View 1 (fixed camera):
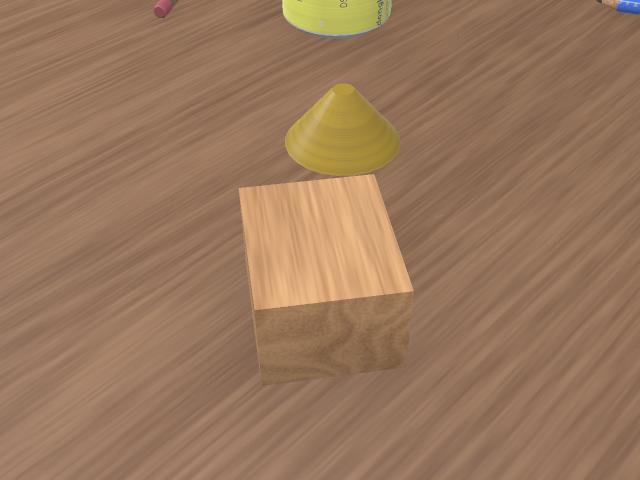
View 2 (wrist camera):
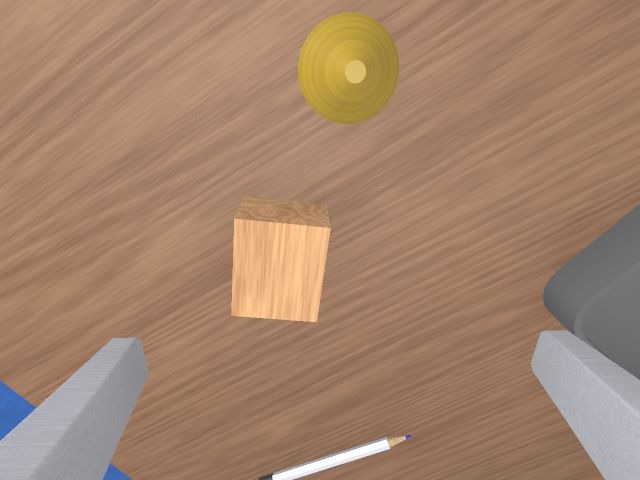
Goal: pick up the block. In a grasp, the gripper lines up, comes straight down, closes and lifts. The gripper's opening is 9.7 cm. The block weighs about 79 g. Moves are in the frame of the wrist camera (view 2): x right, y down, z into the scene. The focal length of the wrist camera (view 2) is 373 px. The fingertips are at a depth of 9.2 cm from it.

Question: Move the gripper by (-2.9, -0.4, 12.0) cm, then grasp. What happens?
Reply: The fingers miss it, and close on air.

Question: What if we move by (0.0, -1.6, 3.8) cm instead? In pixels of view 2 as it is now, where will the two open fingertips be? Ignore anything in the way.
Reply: (196, 273) and (474, 270)

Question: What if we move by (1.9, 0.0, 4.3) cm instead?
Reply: (255, 318) and (520, 314)

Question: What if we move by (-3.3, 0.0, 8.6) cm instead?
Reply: (159, 299) and (364, 296)
